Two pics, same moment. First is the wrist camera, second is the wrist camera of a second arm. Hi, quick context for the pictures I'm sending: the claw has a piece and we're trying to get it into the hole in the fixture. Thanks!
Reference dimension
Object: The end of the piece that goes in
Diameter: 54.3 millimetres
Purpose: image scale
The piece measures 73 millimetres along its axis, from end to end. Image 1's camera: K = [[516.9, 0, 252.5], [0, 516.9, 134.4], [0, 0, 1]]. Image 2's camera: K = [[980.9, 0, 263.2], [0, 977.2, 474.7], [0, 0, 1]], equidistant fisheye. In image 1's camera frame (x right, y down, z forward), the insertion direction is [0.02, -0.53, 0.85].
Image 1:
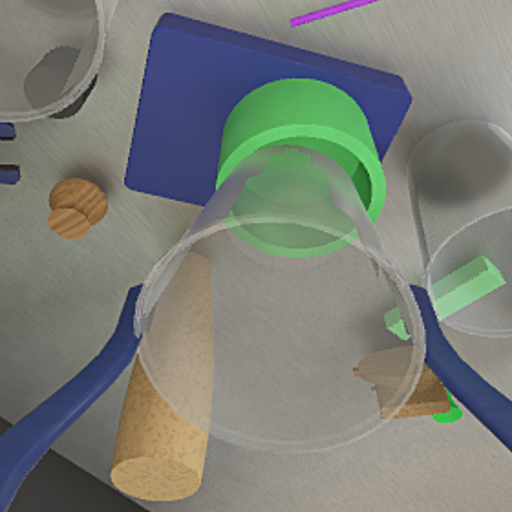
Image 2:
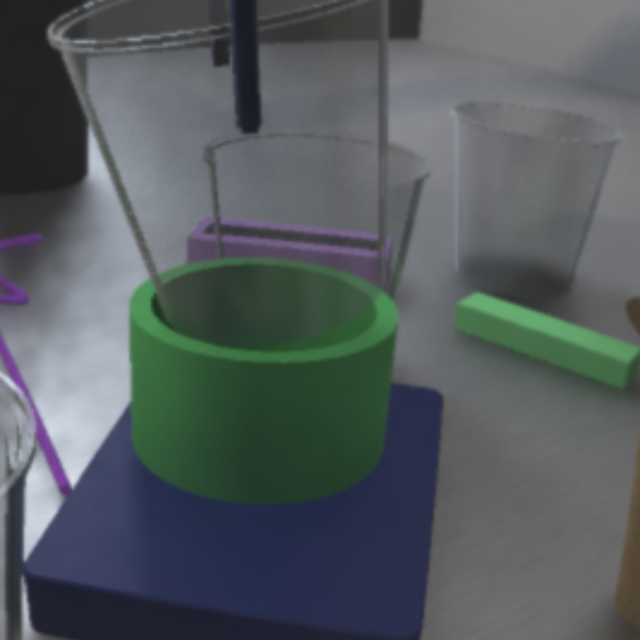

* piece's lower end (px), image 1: (288, 210)
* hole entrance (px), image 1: (300, 196)
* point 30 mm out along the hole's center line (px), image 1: (304, 251)
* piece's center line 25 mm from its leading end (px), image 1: (284, 245)
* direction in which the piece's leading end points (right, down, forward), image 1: [0.11, -0.34, 0.94]
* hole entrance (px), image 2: (264, 303)
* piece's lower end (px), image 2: (273, 287)
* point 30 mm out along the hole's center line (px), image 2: (269, 188)
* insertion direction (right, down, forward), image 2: [-0.05, 0.84, 0.54]
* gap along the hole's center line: 6.4 mm
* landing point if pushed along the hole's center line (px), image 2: (272, 311)
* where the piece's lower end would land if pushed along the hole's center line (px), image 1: (287, 199)

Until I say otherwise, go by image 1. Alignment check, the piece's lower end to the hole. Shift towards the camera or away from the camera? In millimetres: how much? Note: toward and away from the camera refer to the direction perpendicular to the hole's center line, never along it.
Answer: 1.2 mm towards

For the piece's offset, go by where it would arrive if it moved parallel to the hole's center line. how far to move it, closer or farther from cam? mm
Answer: closer, 1.2 mm

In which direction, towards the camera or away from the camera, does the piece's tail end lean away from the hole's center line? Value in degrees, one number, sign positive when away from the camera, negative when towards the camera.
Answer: -13

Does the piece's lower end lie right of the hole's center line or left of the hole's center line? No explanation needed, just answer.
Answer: left

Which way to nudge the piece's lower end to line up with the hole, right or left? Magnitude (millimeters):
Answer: 5.0 mm right

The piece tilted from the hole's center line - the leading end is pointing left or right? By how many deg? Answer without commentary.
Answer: 4 degrees right

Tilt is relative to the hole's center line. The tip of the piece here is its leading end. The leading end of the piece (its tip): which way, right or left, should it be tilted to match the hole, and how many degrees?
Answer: Left, 4°
